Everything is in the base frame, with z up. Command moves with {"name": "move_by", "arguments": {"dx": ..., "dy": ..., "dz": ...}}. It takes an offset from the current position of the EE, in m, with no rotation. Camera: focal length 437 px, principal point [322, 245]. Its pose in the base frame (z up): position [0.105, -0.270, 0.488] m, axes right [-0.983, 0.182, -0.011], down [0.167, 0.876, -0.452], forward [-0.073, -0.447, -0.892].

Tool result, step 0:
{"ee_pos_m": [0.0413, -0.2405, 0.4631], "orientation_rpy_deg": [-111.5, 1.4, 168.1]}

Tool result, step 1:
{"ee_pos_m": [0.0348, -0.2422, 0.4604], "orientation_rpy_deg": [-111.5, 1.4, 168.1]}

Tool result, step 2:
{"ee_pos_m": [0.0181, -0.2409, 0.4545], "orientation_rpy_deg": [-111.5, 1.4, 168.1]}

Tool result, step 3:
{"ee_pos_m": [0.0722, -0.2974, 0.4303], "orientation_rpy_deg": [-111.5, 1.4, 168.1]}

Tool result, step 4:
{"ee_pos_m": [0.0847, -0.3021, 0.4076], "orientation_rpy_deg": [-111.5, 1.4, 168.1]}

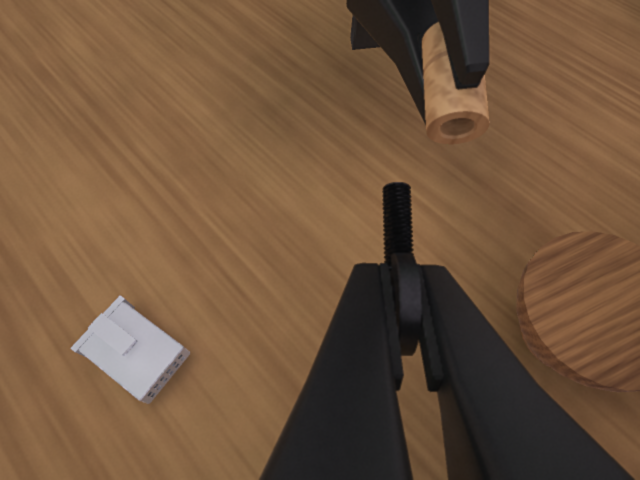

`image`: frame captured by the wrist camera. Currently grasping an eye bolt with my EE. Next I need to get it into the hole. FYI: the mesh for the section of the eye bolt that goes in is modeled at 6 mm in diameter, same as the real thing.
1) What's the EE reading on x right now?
0.0847 m
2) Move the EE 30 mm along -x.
{"name": "move_by", "arguments": {"dx": -0.0300, "dy": 0.0000, "dz": 0.0000}}
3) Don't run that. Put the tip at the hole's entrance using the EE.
{"name": "move_by", "arguments": {"dx": -0.0144, "dy": -0.0083, "dz": 0.0055}}
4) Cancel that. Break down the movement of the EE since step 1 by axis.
[0.0499, -0.0599, -0.0528]
